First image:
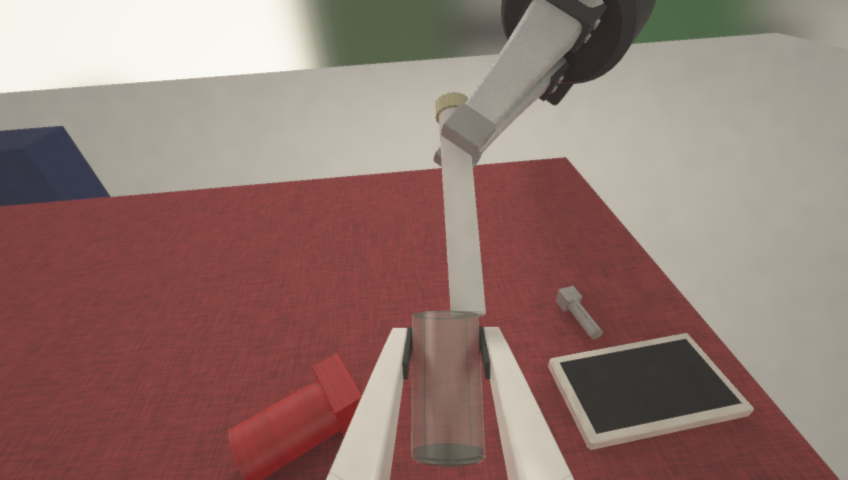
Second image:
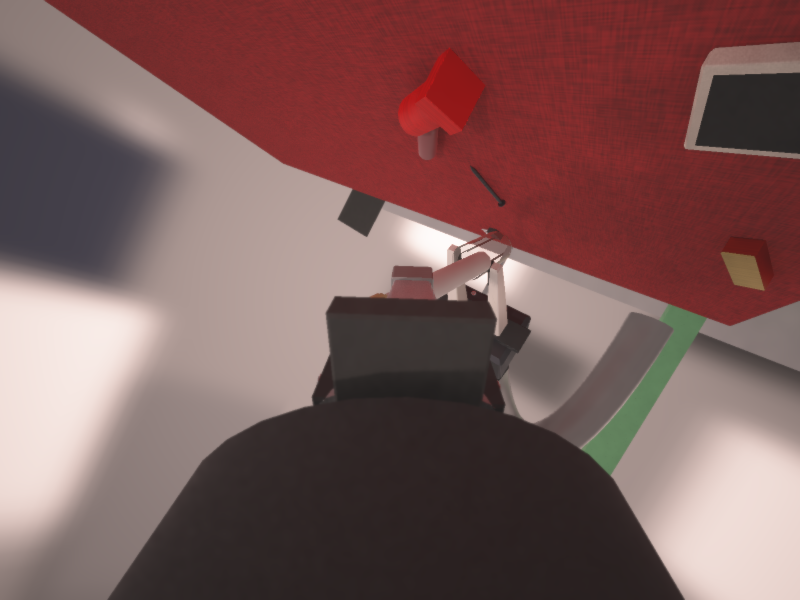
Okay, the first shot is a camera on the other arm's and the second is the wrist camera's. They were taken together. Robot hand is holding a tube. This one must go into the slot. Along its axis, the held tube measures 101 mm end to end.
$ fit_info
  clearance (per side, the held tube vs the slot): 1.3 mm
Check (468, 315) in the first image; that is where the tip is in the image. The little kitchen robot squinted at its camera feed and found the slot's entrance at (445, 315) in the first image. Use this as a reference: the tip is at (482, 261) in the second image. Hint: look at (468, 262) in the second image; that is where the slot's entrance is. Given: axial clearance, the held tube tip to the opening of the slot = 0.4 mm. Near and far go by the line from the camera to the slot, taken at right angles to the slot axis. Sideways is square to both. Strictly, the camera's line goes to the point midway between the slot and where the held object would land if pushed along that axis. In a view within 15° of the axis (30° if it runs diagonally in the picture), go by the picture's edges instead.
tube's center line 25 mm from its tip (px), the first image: (463, 255)
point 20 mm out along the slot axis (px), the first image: (443, 265)
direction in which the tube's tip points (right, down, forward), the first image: [0.04, 0.95, -0.32]
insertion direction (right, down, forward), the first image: [0.00, 0.95, -0.32]
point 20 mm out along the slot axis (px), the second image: (453, 270)
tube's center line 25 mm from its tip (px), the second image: (462, 271)
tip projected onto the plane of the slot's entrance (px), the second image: (482, 261)
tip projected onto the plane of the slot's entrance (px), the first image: (468, 316)
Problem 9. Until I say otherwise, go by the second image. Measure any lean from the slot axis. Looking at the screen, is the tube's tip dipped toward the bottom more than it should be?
Yes
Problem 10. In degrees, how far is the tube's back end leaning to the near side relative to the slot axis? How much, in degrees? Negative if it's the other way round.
-1.3
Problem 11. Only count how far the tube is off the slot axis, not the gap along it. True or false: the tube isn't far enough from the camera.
True
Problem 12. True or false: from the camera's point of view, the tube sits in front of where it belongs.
True
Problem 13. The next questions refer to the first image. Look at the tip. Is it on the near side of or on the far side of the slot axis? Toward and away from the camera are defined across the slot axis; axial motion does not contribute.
far side
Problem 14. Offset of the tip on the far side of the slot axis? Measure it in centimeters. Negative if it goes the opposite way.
0.53
